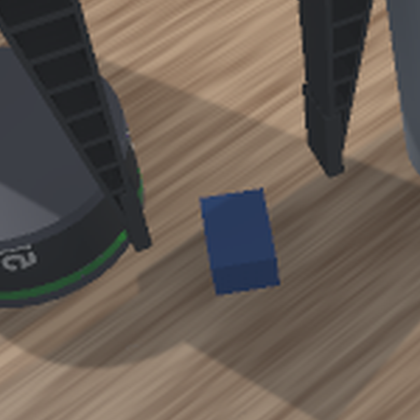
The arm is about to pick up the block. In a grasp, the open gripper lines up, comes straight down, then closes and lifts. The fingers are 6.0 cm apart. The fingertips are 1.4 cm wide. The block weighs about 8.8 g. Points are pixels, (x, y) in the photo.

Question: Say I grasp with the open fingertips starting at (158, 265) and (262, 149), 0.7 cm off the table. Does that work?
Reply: No
